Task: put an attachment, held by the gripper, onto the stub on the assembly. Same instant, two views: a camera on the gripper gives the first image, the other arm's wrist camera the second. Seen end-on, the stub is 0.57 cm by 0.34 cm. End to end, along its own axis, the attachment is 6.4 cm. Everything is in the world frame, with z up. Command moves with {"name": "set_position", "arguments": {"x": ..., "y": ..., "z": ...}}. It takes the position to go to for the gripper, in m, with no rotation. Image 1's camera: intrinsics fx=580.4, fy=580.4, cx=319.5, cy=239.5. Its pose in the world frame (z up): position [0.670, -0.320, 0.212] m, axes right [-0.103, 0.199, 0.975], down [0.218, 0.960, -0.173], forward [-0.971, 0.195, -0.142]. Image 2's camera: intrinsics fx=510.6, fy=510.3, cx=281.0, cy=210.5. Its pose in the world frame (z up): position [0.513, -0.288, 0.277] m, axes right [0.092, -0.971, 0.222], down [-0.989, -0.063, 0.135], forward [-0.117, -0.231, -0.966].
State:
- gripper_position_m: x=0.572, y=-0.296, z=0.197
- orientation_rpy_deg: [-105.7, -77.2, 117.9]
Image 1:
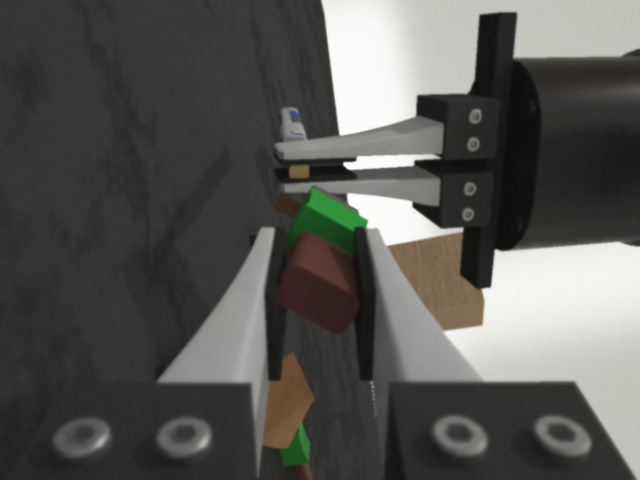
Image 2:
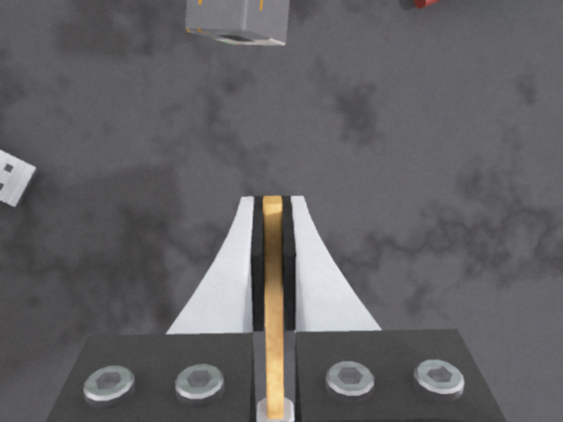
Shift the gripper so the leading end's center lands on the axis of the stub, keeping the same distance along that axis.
{"name": "set_position", "arguments": {"x": 0.573, "y": -0.302, "z": 0.193}}

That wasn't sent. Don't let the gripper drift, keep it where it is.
{"name": "set_position", "arguments": {"x": 0.572, "y": -0.296, "z": 0.197}}
